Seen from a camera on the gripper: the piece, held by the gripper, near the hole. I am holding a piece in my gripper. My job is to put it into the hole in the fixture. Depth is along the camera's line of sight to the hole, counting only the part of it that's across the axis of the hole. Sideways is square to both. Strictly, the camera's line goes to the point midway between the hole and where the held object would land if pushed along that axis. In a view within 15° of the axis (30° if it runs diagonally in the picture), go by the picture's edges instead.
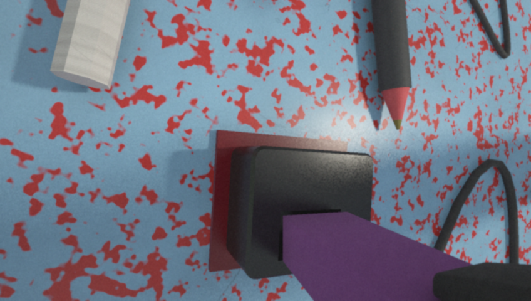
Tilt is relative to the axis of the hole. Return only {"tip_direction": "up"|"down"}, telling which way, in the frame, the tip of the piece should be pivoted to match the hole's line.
{"tip_direction": "down"}
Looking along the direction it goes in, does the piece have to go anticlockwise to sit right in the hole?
No
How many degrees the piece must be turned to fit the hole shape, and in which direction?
3° clockwise
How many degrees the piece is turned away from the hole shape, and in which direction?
3° counterclockwise
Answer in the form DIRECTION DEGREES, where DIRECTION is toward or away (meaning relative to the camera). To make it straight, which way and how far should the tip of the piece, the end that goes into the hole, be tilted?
toward 8
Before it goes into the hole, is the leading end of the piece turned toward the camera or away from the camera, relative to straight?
away
